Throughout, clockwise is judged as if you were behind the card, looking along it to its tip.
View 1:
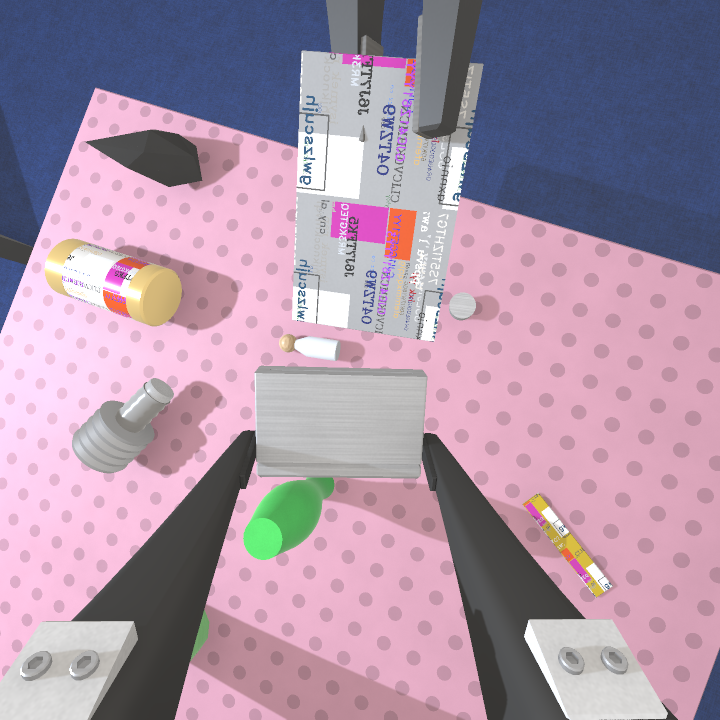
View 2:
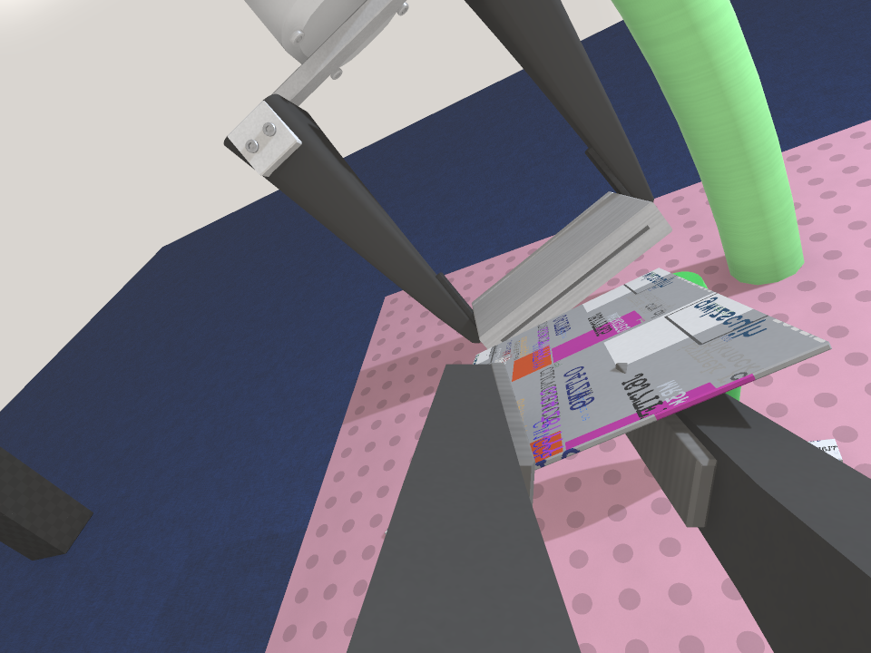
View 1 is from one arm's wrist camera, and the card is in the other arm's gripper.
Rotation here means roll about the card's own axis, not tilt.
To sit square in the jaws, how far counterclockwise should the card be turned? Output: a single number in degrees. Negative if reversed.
-28
